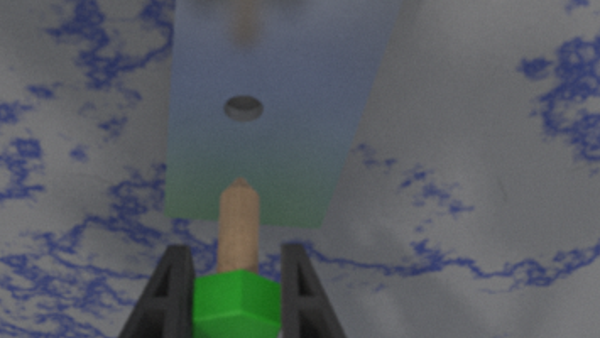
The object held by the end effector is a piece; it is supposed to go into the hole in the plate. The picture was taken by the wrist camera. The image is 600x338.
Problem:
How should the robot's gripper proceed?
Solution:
It's lined up and straight, so push it straight in.
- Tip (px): (240, 179)
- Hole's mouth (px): (243, 108)
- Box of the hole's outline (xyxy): [223, 95, 263, 122]
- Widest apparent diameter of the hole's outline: 40 px
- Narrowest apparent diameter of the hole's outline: 27 px
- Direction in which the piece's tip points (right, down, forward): [0.00, -0.86, 0.52]
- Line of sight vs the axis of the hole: 47.6°
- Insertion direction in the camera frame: [0.00, -0.86, 0.52]
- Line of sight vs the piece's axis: 53.1°
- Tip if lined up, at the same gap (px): (241, 180)
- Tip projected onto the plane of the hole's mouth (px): (242, 108)
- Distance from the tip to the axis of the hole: 0 mm
